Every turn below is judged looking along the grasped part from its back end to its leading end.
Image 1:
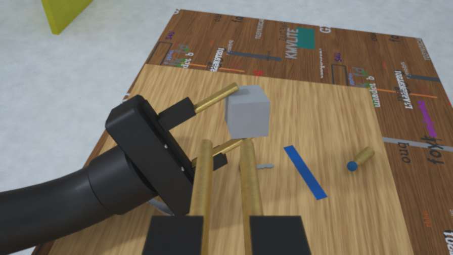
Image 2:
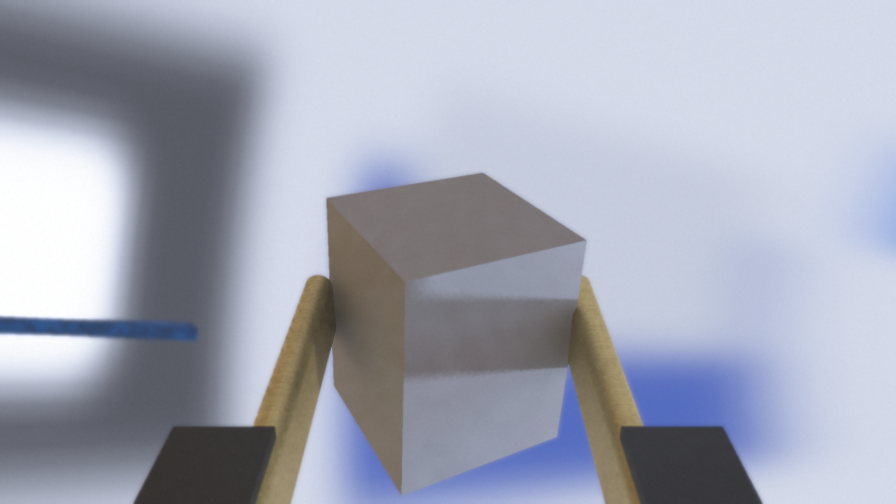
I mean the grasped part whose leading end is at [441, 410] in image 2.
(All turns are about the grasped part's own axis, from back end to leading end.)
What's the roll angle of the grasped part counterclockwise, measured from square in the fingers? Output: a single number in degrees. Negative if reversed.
29
